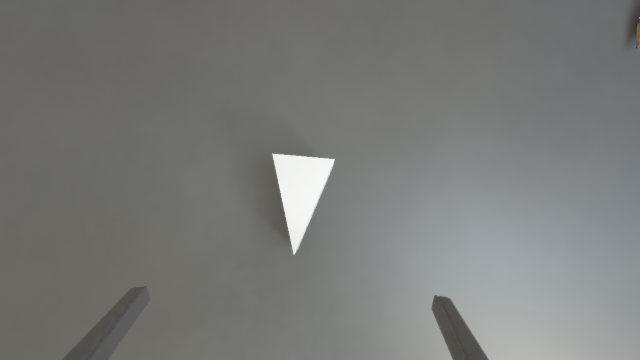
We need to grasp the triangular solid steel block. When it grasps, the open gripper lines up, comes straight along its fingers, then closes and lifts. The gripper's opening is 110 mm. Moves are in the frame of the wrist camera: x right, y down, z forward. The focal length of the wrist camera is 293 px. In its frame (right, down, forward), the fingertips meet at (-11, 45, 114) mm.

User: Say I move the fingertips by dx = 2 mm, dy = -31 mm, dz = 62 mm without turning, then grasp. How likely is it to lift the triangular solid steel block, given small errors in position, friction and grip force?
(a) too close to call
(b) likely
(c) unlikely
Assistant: a

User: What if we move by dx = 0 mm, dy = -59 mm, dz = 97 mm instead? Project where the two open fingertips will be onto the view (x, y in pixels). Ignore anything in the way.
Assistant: (227, 158) and (380, 162)

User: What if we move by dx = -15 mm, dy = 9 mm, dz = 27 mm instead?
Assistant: (150, 290) and (379, 297)

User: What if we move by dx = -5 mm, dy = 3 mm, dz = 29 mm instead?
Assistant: (174, 276) and (399, 283)

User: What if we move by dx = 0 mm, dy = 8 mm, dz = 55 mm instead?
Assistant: (204, 269) and (395, 275)
